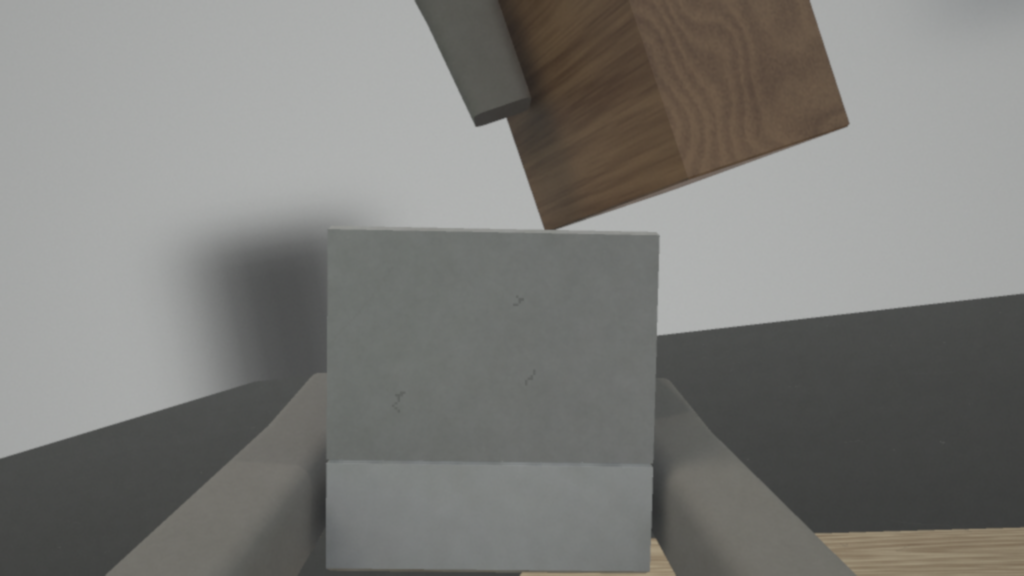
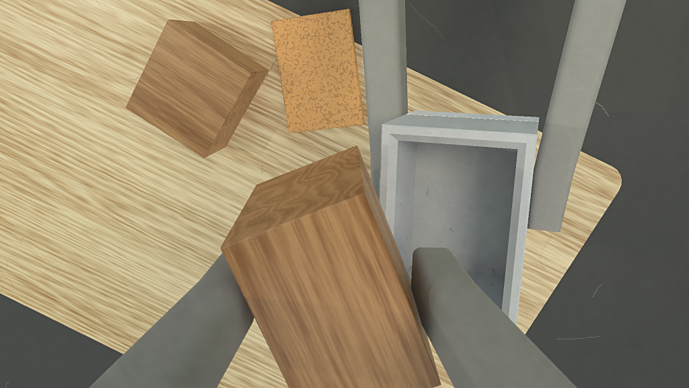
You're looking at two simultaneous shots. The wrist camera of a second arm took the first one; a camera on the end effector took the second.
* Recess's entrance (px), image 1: (494, 231)
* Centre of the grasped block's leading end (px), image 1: (680, 185)
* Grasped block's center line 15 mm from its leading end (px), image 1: (650, 93)
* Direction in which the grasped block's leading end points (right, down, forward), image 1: [0.32, 0.95, 0.04]
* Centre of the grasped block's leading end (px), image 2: (336, 236)
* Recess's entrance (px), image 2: (448, 229)
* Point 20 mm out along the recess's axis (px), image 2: (434, 254)
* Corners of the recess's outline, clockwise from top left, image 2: (396, 141), (517, 150), (500, 317), (389, 298)
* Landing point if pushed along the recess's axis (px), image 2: (346, 228)
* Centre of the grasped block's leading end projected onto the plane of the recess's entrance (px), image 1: (679, 235)
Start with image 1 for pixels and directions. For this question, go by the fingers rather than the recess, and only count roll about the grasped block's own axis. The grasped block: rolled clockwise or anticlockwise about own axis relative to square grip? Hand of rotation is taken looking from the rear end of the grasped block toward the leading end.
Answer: Anticlockwise
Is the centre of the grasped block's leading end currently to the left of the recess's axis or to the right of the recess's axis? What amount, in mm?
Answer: 28 mm right
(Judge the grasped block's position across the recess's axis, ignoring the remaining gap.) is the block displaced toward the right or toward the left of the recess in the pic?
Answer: toward the right
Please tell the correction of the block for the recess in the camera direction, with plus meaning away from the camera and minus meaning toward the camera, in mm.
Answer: -7 mm
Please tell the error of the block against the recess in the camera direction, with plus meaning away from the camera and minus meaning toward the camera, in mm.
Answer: +7 mm
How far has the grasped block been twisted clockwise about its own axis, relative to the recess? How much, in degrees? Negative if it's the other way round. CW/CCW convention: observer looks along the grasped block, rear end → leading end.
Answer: -22.5
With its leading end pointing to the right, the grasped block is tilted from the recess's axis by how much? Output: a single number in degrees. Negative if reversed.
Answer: 20.0
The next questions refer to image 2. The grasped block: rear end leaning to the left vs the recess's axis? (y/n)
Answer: No
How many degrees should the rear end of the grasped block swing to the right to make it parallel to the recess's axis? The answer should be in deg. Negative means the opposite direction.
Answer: -19.9
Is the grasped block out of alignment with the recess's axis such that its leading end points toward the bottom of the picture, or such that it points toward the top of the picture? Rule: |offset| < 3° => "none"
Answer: none
